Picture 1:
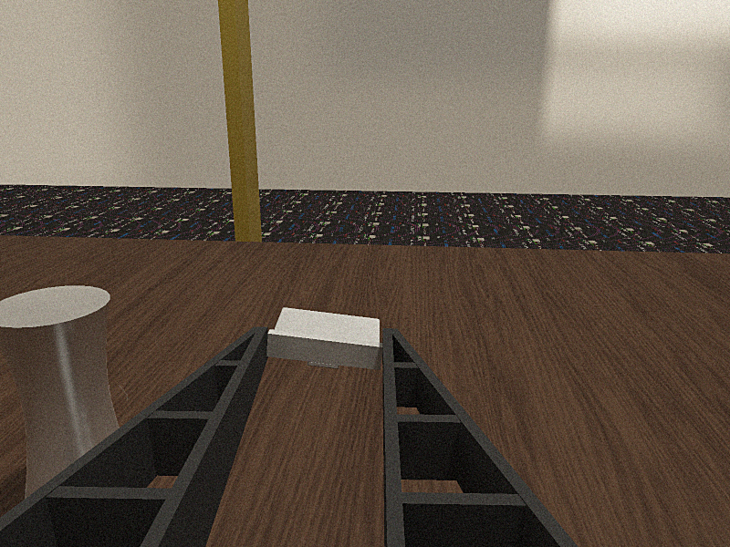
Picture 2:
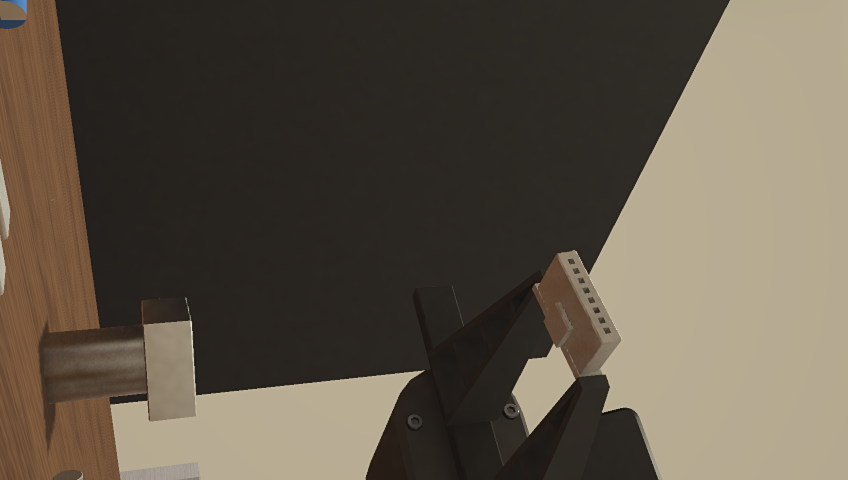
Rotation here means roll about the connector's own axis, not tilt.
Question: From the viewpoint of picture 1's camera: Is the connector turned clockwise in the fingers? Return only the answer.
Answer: Yes
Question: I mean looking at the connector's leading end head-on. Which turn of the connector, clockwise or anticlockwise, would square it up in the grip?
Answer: Clockwise
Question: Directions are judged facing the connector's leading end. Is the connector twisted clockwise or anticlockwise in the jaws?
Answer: Anticlockwise
